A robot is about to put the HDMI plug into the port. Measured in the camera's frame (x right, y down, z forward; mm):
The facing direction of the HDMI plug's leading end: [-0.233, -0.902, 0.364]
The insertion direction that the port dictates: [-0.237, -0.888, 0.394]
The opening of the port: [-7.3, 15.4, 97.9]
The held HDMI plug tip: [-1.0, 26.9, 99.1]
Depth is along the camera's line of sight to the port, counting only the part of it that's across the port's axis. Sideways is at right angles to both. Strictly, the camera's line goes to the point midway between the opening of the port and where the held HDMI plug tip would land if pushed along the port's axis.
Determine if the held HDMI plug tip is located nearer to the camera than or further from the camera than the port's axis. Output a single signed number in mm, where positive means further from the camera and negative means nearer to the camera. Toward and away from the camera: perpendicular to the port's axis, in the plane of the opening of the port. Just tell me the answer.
+6
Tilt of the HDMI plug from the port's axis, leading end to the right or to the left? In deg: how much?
0°
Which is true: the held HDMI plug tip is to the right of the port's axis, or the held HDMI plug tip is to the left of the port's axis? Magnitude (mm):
right, 4 mm
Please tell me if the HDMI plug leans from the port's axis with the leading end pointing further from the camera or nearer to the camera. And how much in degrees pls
nearer, 2°
